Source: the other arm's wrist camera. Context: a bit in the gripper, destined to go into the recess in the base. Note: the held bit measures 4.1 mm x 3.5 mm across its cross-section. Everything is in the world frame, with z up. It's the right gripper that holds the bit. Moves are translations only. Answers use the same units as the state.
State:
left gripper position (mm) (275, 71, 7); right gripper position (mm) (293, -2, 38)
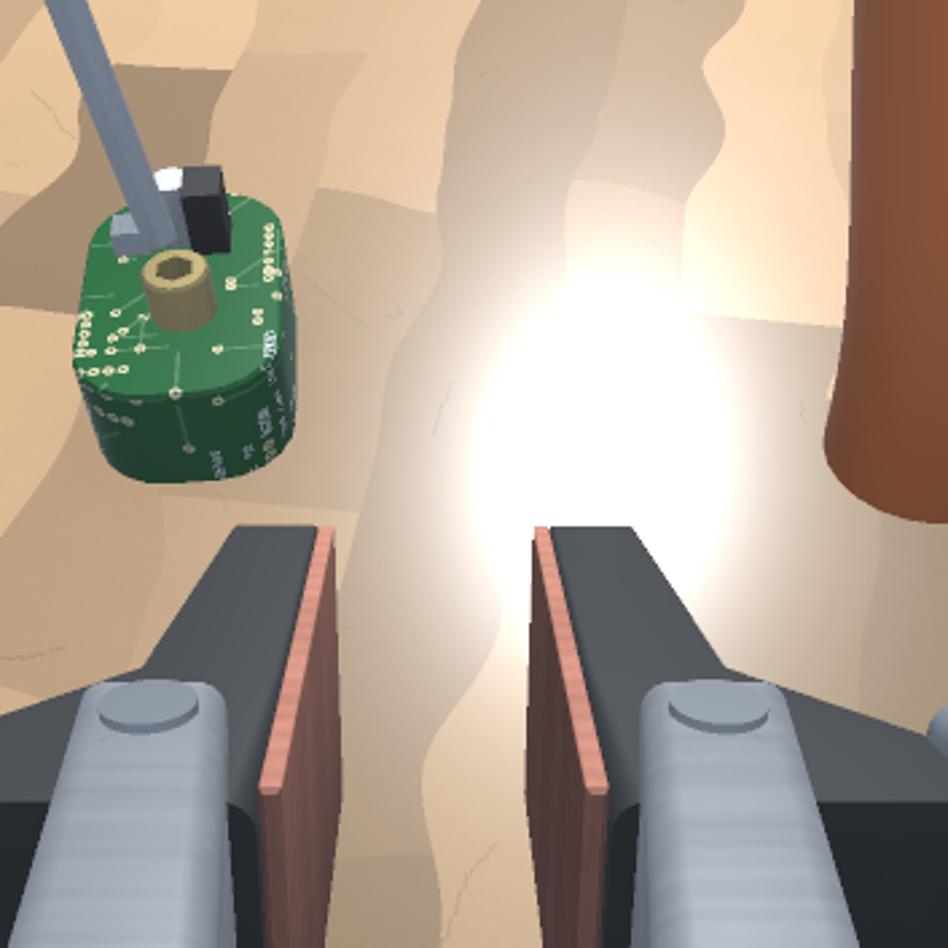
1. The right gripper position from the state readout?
(293, -2, 38)

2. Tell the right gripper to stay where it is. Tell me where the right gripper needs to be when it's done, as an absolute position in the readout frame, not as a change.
(293, -2, 38)

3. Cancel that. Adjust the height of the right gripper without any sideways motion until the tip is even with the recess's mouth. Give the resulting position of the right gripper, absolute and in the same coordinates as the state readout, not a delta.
(293, -2, 33)
